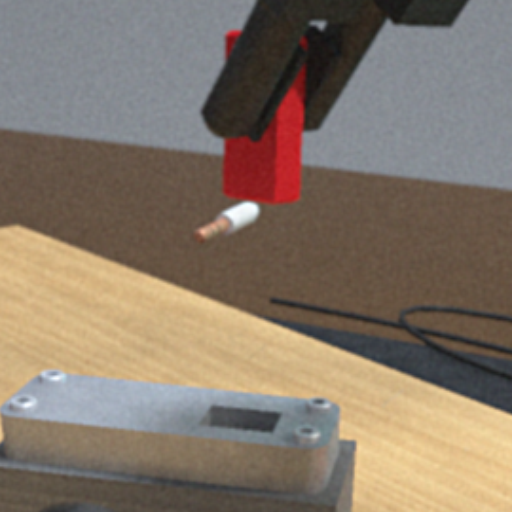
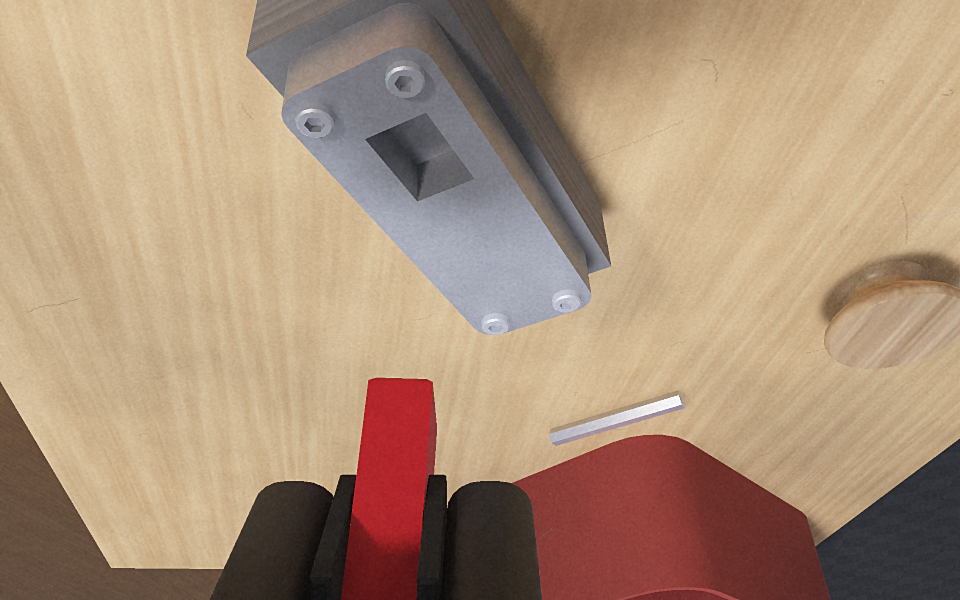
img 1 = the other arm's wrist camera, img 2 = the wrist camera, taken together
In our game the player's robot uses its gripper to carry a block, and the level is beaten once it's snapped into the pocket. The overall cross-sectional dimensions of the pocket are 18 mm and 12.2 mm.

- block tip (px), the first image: (261, 199)
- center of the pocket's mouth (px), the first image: (241, 418)
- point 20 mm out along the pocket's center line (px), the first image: (241, 338)
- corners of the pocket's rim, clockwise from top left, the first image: (211, 404), (282, 412), (272, 433), (197, 425)
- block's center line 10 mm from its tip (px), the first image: (262, 149)
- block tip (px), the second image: (405, 399)
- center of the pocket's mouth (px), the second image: (421, 159)
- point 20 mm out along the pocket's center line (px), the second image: (421, 244)
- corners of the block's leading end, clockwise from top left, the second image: (376, 377), (427, 379), (431, 420), (385, 419)
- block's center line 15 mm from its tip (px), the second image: (395, 504)
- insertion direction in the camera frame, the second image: [-0.04, -0.80, 0.60]
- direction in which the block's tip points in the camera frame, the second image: [0.03, -0.83, 0.56]
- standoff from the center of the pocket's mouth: 51.2 mm
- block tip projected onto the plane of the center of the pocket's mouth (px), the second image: (408, 144)
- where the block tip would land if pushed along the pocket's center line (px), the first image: (258, 420)

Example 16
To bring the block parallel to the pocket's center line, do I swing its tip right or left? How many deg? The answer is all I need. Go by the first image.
1 degree right

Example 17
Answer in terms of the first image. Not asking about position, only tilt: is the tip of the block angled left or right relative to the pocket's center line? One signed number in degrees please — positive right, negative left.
-1

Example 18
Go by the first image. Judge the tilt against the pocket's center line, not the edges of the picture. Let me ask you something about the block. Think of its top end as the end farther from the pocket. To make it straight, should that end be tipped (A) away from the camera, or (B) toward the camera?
B

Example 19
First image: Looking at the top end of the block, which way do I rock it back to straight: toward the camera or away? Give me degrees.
Toward the camera, 5°

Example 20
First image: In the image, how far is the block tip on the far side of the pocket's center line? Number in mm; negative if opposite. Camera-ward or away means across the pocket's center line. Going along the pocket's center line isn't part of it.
-0.7

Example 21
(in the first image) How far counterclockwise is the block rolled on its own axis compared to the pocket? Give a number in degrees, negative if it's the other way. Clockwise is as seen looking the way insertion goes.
-27

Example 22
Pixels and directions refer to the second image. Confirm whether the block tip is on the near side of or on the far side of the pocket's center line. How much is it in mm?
3.5 mm to the near side
